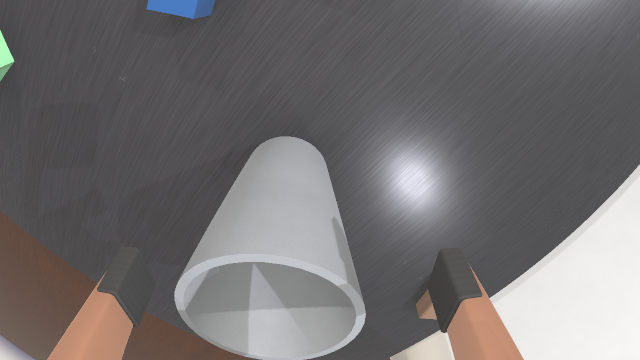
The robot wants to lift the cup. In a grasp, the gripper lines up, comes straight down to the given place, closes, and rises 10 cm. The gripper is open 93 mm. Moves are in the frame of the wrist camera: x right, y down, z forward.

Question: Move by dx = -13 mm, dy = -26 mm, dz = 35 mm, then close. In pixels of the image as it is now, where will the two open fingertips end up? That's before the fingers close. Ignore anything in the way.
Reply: [159, 186] and [375, 185]

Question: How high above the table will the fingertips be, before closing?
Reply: 63 mm

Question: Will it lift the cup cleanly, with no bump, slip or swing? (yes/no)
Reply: no

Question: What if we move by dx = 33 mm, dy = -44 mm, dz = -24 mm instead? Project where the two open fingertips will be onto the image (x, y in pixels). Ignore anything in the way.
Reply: [215, 114] and [565, 124]

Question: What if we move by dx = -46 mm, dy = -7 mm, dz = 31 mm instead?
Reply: [101, 227] and [295, 233]

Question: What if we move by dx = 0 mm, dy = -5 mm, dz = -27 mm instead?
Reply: [98, 273] and [471, 278]
